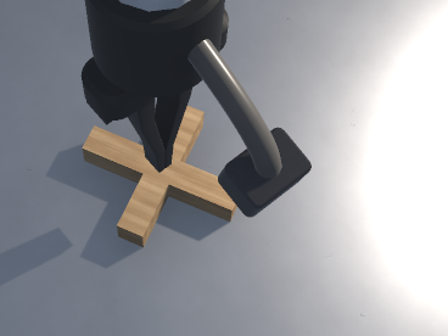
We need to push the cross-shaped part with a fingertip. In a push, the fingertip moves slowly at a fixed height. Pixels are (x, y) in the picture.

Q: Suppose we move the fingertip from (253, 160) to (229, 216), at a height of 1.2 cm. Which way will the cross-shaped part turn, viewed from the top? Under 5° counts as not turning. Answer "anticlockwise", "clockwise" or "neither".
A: clockwise
